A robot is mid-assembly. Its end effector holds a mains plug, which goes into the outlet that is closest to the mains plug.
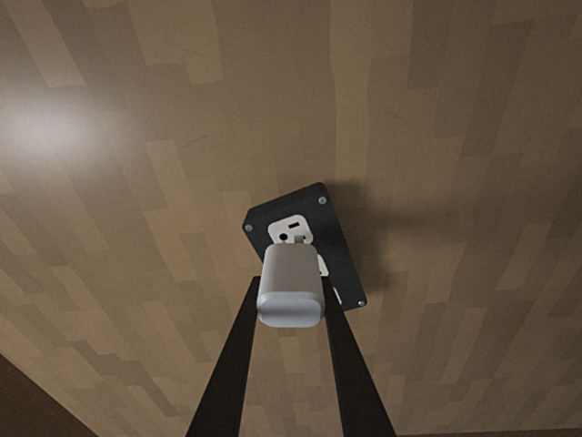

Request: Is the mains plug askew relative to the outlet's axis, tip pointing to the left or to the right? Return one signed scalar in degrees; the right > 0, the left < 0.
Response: 0
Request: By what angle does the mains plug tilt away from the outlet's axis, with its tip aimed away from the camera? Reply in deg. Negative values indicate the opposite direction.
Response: -1
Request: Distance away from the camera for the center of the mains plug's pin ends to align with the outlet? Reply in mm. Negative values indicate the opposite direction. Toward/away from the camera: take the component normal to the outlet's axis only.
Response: -1.3
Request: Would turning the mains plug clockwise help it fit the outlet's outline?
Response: No.
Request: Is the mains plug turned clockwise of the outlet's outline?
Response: Yes.
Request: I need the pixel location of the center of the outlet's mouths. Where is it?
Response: (290, 234)
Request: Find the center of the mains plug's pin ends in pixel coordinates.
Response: (291, 243)
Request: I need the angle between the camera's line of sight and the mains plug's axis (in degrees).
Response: 35°
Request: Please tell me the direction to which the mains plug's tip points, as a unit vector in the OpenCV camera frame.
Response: [0.01, -0.49, 0.87]
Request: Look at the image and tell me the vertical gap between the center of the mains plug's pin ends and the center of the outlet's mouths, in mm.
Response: 9.7 mm
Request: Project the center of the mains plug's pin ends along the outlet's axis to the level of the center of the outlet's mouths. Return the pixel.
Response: (291, 235)
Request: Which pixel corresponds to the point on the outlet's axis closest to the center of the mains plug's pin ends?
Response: (290, 241)
